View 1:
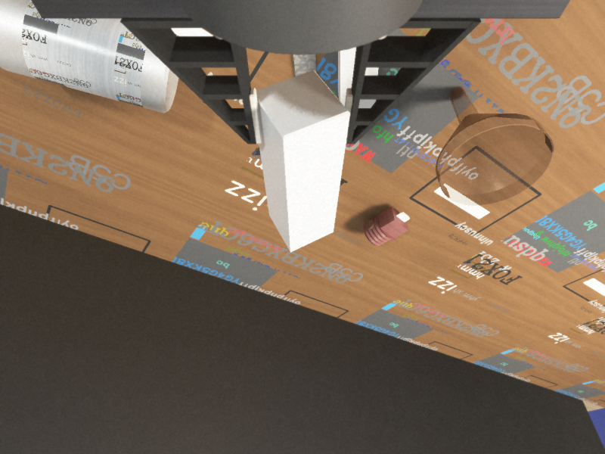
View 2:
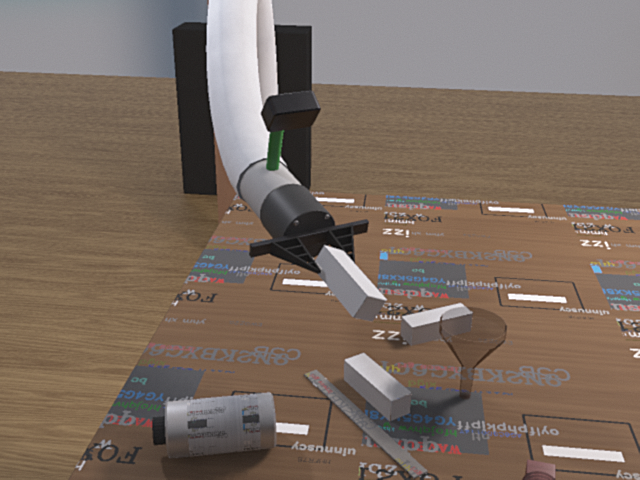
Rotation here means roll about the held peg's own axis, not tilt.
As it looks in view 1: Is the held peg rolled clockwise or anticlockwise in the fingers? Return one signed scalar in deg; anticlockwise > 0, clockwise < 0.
28
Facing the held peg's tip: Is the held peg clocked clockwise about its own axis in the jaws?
yes
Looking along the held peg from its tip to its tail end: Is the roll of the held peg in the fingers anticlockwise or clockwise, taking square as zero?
clockwise
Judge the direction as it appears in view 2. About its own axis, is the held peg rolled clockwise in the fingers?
yes
